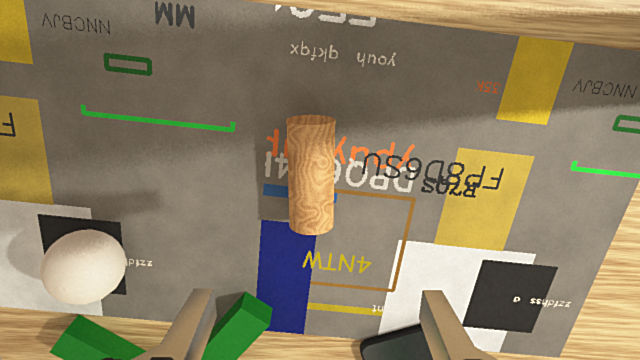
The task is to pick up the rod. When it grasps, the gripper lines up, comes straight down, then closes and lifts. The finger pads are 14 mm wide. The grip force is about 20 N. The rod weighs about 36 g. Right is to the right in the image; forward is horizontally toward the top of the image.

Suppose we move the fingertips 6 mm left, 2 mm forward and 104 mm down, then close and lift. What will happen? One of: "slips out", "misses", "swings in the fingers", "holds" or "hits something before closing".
misses
